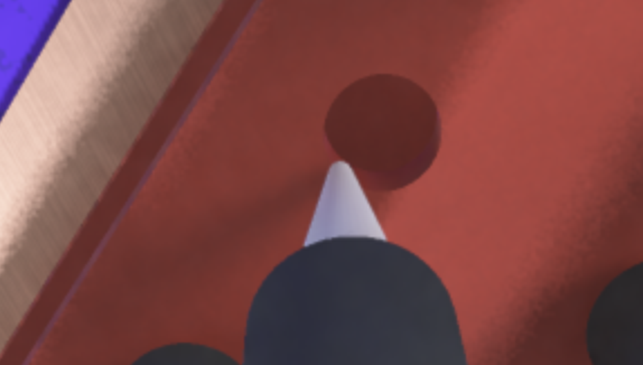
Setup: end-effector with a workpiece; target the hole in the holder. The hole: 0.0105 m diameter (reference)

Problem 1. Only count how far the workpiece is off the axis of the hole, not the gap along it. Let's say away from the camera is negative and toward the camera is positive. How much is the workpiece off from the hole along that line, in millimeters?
-2.7 mm

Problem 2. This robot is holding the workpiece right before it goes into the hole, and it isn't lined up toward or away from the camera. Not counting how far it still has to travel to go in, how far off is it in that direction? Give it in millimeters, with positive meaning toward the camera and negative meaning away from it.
-2.7 mm

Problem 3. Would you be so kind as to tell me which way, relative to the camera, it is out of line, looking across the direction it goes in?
Away from the camera

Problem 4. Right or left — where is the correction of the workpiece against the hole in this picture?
Right
